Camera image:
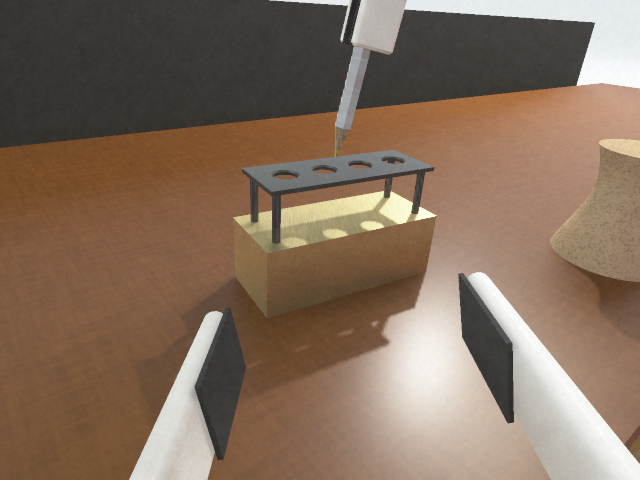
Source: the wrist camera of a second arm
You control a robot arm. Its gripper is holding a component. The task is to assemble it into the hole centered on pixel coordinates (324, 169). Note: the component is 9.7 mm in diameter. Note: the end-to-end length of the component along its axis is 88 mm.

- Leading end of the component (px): (335, 156)
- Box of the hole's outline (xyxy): [312, 165, 336, 173]
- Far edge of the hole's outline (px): (324, 165)
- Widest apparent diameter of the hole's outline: 24 px
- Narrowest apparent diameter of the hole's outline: 8 px
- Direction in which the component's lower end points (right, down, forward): [-0.23, 0.89, 0.39]
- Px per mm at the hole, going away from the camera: 0.5
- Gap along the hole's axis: 12.9 mm
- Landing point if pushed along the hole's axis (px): (333, 178)
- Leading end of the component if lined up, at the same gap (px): (325, 148)
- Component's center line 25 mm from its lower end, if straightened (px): (338, 111)
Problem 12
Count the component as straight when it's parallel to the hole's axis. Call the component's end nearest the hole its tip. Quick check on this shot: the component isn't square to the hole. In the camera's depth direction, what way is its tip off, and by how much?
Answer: Toward the camera, 4°
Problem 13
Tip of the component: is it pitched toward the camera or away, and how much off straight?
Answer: Toward, 4°
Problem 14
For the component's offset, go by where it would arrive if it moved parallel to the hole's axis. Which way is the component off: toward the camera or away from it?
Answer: Toward the camera, 15.8 mm.
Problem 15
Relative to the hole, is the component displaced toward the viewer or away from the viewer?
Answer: Toward the viewer
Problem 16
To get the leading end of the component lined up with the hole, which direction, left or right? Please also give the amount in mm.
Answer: 5.8 mm left
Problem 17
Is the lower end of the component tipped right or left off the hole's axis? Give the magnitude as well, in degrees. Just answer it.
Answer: 10° left
